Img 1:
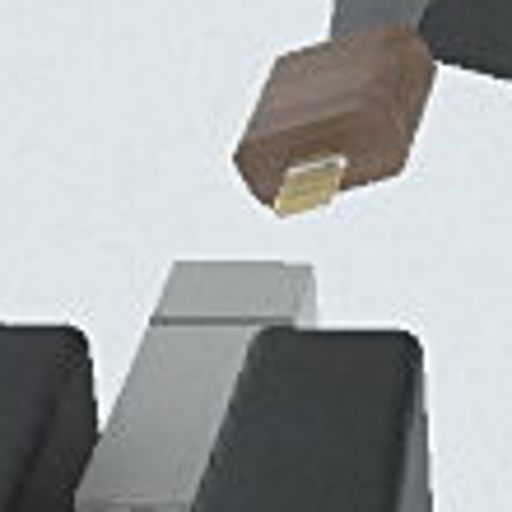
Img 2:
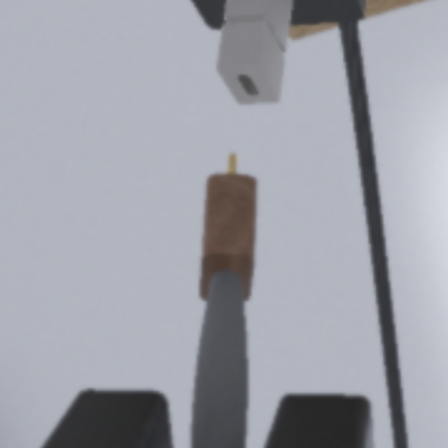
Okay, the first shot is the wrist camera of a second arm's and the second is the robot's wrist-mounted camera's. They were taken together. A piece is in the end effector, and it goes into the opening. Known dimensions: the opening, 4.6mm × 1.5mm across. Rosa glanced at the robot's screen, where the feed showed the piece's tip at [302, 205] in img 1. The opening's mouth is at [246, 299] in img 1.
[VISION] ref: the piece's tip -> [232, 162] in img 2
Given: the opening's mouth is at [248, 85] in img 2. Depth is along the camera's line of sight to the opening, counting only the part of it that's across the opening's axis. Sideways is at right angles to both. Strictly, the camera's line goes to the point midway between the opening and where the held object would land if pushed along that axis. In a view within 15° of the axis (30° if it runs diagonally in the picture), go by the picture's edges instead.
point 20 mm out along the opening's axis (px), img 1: [309, 130]
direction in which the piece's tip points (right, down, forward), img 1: [-0.08, 0.51, -0.86]
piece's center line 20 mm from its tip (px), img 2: [224, 325]
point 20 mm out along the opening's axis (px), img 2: [225, 243]
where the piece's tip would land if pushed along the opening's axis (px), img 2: [244, 79]
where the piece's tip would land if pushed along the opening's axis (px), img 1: [268, 300]
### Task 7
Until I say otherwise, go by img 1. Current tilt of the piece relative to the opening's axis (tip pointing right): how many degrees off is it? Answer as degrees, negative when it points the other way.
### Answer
-0.8
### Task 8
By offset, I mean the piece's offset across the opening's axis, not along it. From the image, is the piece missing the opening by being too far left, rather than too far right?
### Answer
No
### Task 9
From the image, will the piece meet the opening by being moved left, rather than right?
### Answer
Yes
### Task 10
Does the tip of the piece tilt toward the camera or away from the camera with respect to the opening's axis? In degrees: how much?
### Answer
6.9° away
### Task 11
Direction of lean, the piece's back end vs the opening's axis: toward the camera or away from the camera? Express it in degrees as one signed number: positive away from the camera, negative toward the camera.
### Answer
-6.9
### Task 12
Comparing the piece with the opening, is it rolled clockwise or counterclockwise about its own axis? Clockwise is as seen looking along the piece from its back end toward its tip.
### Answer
clockwise
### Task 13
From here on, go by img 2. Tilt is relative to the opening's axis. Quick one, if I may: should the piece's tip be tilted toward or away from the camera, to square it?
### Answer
Toward
